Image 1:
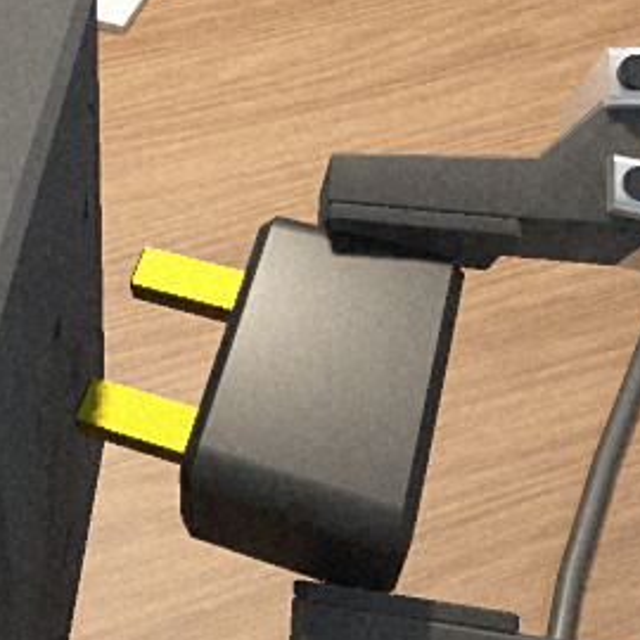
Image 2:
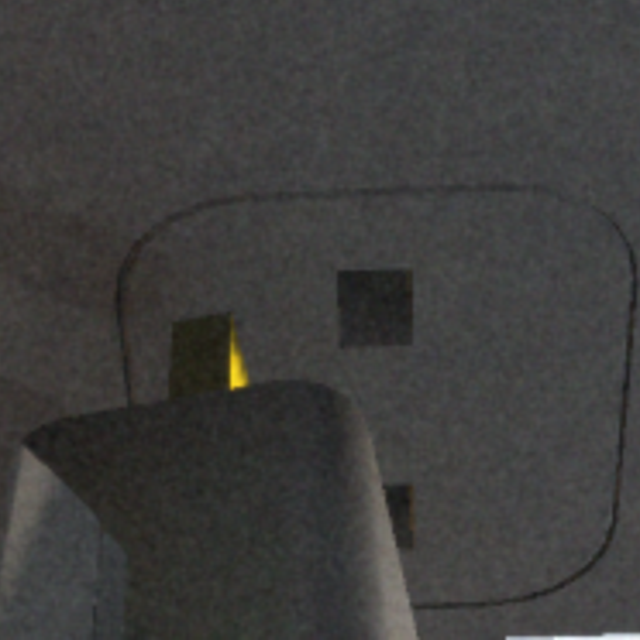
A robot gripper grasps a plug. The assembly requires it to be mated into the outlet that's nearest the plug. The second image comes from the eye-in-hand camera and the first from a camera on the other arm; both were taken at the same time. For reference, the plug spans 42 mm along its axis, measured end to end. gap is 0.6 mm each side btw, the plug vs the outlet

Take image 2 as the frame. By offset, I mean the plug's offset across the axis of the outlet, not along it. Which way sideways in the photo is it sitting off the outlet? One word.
left

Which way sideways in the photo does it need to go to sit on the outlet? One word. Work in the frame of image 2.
right

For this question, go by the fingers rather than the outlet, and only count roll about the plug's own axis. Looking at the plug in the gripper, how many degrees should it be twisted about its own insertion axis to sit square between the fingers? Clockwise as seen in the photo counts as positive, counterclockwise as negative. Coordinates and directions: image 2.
-21°

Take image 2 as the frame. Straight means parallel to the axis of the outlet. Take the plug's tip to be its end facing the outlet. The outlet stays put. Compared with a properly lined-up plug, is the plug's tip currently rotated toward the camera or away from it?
The tip is rotated 12° away from the camera.

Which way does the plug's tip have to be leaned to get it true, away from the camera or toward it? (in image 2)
Toward

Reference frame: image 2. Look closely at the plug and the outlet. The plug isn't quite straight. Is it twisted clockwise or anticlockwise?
anticlockwise
